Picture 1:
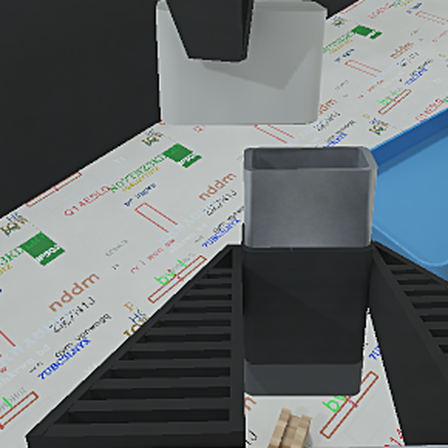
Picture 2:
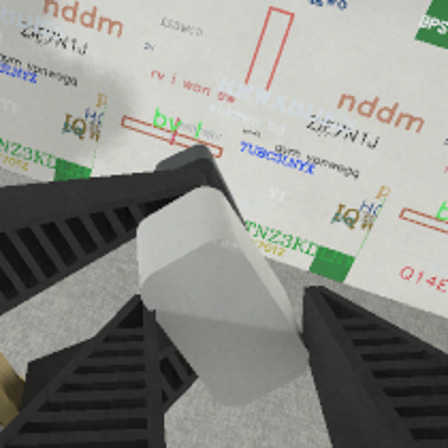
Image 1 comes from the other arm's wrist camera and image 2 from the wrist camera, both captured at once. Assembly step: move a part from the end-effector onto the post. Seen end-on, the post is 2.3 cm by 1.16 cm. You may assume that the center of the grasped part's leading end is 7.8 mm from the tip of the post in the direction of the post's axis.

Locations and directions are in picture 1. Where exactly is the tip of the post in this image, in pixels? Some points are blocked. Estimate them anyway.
[308, 158]
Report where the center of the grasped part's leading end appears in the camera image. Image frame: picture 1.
[238, 112]
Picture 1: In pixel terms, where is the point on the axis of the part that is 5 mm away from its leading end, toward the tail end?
[238, 84]
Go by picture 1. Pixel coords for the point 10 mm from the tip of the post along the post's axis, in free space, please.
[310, 103]
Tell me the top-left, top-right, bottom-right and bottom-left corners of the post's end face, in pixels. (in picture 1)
[244, 147], [367, 146], [379, 169], [243, 171]
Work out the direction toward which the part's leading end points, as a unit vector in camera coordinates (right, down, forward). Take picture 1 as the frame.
[-0.01, 0.89, 0.46]
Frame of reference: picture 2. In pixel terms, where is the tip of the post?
[224, 308]
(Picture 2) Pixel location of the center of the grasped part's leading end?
[212, 266]
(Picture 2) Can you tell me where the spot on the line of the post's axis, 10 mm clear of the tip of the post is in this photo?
[231, 338]
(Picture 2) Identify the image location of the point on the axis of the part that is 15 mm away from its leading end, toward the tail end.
[225, 317]
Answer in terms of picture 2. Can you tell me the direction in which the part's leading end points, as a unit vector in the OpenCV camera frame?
[-0.03, -0.49, 0.87]
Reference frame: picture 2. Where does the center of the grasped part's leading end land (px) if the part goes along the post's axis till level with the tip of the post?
[208, 245]
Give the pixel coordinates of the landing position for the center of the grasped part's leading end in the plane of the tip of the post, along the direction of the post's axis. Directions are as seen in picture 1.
[239, 153]
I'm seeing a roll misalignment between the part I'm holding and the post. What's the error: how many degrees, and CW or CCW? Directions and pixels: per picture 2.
6° CCW
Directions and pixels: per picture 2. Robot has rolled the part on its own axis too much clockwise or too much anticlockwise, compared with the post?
anticlockwise
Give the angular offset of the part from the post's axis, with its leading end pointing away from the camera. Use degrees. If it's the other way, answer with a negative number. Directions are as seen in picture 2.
-2
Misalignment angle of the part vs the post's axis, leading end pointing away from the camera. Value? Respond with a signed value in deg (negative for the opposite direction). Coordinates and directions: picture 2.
-2
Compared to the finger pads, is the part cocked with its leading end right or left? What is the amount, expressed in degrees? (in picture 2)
Left, 1°
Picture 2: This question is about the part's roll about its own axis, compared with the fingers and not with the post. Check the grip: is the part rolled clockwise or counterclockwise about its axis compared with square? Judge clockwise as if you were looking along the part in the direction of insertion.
Counterclockwise
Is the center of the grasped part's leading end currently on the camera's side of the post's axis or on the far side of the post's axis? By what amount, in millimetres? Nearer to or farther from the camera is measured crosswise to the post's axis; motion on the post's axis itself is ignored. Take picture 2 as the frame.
Camera's side, 12.6 mm
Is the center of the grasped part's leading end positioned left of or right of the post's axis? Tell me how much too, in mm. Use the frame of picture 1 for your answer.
Left, 12.5 mm
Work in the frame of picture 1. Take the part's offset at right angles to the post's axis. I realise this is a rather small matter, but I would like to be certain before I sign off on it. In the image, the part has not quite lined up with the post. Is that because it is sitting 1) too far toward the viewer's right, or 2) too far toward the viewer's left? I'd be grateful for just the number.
2
